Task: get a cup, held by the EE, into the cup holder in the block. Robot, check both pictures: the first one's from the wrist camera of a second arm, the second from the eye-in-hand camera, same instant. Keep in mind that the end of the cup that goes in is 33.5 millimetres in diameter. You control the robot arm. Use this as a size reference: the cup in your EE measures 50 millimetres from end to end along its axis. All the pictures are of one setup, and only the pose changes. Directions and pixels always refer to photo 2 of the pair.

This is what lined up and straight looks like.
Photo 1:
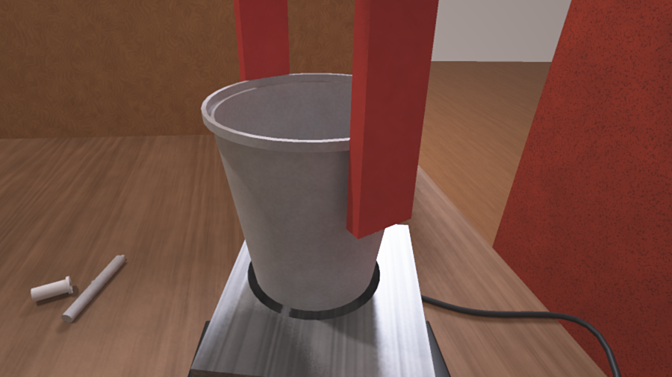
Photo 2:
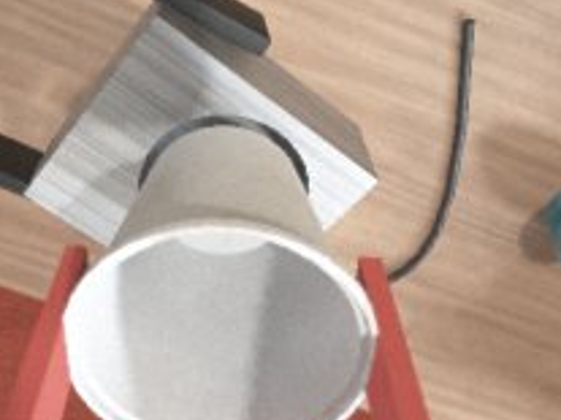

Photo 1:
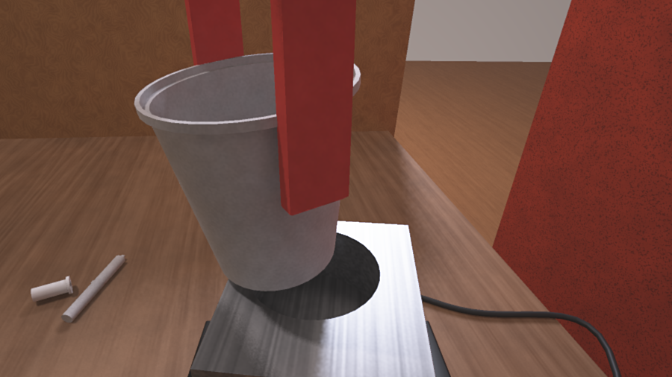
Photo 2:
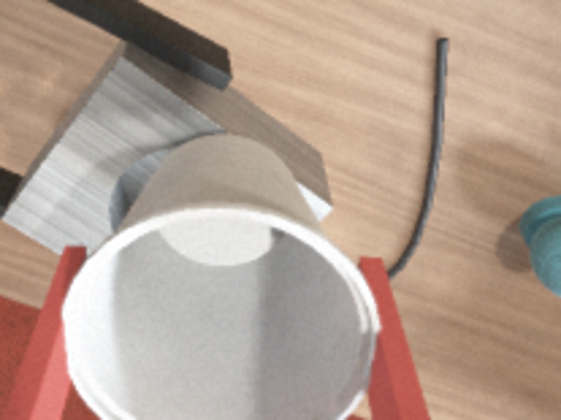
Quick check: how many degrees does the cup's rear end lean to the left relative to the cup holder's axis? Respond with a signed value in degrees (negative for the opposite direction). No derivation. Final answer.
0
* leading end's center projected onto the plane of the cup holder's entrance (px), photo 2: (222, 191)
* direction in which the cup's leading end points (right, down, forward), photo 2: [0.06, -0.44, 0.90]

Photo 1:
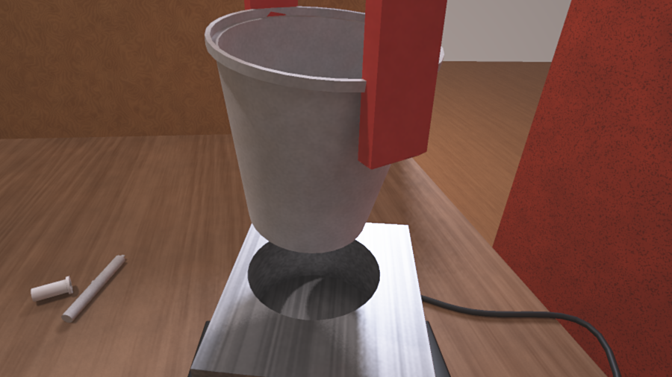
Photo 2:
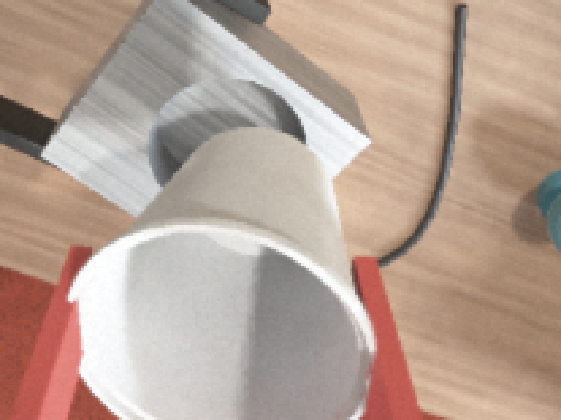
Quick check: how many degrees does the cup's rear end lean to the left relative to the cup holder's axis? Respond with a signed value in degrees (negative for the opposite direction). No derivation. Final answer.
9
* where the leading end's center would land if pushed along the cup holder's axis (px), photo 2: (254, 161)
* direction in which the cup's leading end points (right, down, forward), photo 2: [0.23, -0.51, 0.83]
